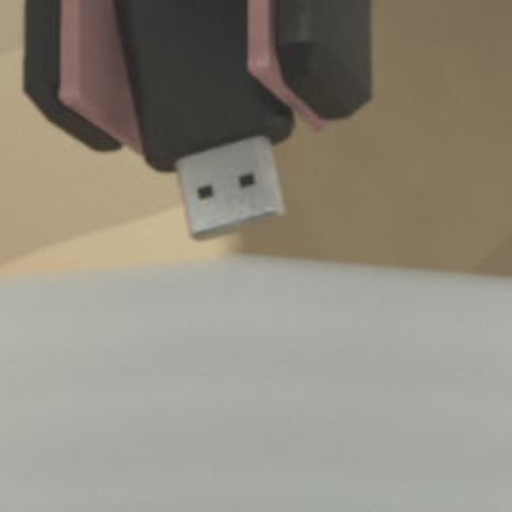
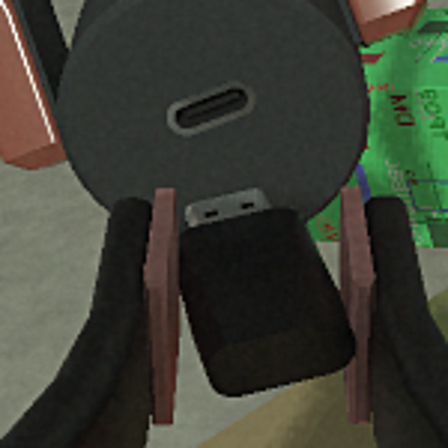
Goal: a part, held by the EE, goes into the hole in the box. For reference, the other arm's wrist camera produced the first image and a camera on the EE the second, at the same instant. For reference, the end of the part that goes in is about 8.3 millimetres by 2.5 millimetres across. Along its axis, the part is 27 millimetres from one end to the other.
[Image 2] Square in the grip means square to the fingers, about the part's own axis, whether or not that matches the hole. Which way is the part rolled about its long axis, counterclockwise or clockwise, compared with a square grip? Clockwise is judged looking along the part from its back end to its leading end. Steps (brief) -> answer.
Across its leading end, its midline runs from (186, 214) to (264, 196)
Square in the fingers, that would run from (185, 209) to (265, 201)
So it's rolled about 8° counterclockwise
So: counterclockwise
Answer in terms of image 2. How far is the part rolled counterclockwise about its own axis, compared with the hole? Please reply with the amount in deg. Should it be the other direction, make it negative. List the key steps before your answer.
Across its leading end, its midline runs from (186, 214) to (264, 196)
Matched to the hole, that would run from (189, 222) to (261, 187)
So it's rolled about 15° clockwise
So: -15
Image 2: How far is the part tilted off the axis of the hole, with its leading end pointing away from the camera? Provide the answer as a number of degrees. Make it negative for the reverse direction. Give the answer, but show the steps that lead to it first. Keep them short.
Leading end at (225, 205)
20 mm back along its center line: (265, 313)
If it were straight, that would be at (223, 331)
The difference has a component of 15.9 px closer to the camera
At about 9.28 px/mm, that's 15.9 / 9.28 = 1.7 mm
Its back end leans asin(1.7 / 20) = 5° that way, so its leading end points farther from the camera
So: +5
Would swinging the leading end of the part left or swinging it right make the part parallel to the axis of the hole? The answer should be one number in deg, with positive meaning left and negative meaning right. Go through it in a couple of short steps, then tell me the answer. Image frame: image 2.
Leading end at (225, 205)
20 mm back along its center line: (265, 313)
If it were straight, that would be at (223, 331)
The difference has a component of 41.3 px right
At about 11.54 px/mm, that's 41.3 / 11.54 = 3.6 mm
Its back end leans asin(3.6 / 20) = 10° that way, so its leading end points left
So: -10
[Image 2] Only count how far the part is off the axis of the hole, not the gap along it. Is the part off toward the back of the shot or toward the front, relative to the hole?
Toward the back
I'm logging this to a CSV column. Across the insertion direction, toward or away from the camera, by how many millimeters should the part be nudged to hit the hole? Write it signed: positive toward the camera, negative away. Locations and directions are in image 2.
4.0
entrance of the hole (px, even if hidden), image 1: (236, 368)
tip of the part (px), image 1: (237, 228)
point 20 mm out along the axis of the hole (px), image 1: (236, 129)
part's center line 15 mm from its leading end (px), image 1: (202, 61)
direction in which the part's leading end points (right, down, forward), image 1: [0.20, 0.97, -0.17]
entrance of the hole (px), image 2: (210, 108)
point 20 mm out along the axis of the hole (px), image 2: (206, 208)
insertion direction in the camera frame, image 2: [0.00, -0.44, 0.90]
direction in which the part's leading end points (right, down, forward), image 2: [-0.18, -0.36, 0.91]
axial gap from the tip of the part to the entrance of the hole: 13.0 mm
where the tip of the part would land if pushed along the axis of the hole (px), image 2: (226, 140)
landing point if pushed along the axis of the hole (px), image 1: (237, 380)
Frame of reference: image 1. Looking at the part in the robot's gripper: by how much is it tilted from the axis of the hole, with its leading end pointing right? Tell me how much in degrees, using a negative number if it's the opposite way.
+11
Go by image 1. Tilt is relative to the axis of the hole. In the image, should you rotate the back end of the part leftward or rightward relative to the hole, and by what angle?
Rightward, 11°
